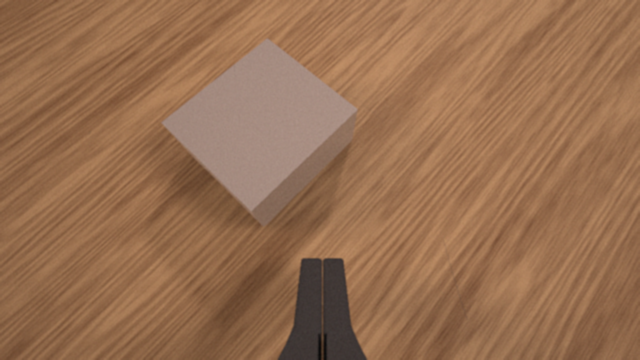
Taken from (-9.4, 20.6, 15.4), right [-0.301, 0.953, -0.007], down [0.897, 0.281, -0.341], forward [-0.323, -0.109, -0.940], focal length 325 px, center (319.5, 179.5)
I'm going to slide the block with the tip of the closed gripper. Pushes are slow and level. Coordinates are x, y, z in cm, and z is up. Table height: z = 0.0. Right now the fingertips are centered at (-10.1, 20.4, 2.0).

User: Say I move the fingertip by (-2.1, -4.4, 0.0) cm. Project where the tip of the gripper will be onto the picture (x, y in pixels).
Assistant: (240, 198)

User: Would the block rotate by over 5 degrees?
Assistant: Yes.
